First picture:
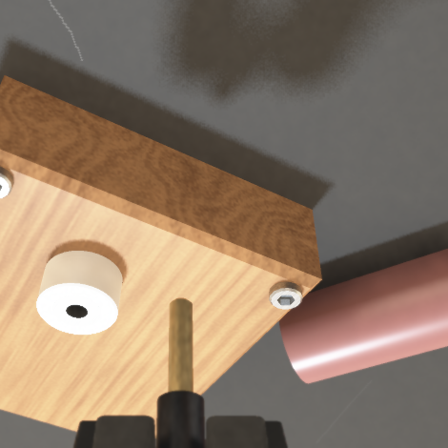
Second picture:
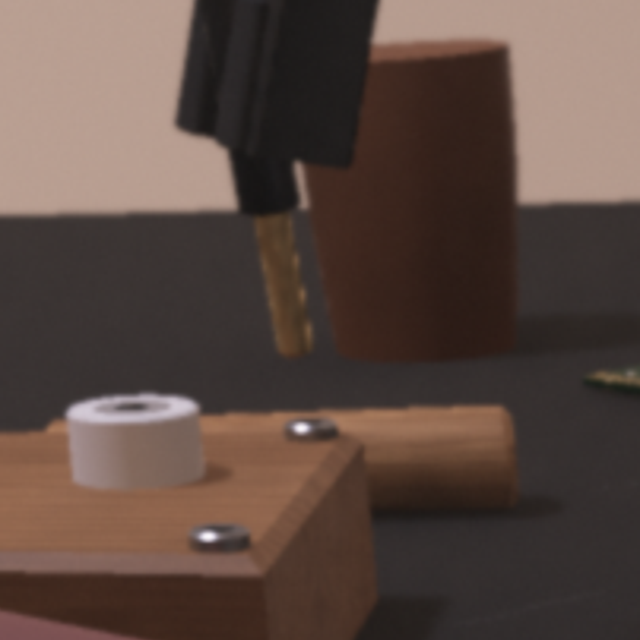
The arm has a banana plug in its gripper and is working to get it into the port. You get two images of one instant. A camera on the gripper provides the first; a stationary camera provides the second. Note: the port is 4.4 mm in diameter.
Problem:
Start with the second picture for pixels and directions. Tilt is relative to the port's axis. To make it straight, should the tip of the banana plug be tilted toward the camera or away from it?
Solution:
The tip should be tilted 4° toward the camera.
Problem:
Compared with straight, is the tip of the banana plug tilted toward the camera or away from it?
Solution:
The tip is tilted 4° away from the camera.
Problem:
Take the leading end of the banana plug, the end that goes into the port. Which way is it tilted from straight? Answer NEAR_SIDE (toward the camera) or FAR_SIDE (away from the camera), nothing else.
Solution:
FAR_SIDE
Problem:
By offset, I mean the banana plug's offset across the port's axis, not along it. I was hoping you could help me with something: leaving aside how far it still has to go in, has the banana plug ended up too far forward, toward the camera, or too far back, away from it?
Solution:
forward
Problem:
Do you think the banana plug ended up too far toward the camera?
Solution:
Yes
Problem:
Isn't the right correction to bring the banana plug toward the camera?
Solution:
No
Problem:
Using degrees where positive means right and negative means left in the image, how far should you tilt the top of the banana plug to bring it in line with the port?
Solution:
5°
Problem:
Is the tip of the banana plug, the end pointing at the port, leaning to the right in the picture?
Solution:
Yes
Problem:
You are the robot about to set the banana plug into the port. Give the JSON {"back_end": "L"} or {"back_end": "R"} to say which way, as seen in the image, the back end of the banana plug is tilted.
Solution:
{"back_end": "L"}
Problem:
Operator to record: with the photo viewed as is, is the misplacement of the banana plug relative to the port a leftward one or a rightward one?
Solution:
Rightward
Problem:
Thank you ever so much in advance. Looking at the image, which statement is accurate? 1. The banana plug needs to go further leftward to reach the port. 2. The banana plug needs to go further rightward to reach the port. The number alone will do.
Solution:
1
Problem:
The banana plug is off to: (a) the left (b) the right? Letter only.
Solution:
b
